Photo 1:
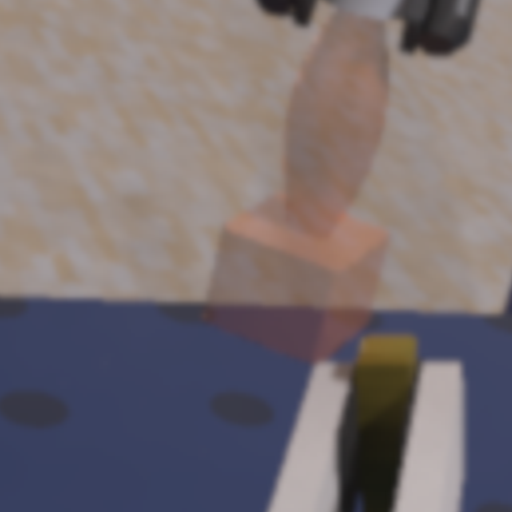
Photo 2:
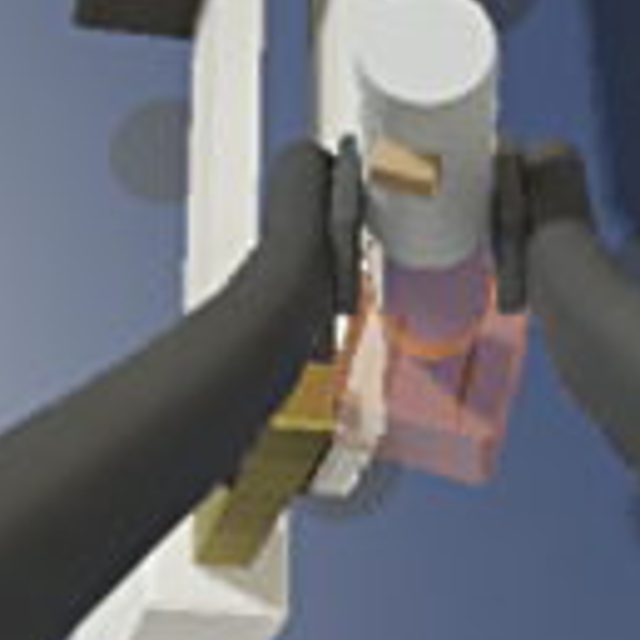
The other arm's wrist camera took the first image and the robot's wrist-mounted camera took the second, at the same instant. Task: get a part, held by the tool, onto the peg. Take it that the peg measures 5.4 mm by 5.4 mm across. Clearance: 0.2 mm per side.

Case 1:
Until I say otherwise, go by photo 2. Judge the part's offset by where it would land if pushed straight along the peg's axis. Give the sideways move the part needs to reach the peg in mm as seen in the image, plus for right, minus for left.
-9.7 mm
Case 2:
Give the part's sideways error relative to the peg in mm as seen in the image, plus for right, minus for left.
+9.7 mm
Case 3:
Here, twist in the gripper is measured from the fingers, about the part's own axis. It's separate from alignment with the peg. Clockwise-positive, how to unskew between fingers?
-16°
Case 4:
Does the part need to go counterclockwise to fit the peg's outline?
Yes
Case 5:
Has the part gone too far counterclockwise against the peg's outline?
No
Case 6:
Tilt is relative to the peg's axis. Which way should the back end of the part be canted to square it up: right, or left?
It should be canted right.
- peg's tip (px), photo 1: [386, 344]
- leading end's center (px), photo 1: [287, 322]
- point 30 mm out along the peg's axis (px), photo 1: [376, 55]
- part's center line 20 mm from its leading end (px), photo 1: [330, 137]
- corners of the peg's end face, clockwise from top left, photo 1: [367, 334], [409, 335], [405, 354], [362, 354]
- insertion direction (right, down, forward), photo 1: [-0.01, 0.96, 0.29]
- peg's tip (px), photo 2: [303, 392]
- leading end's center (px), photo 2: [429, 389]
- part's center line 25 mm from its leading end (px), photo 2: [428, 261]
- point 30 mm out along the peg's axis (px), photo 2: [392, 234]
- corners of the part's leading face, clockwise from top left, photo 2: [374, 296], [528, 336], [487, 488], [329, 444]
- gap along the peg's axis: 2.4 mm
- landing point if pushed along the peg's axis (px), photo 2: [422, 400]
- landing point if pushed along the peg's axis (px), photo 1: [288, 344]
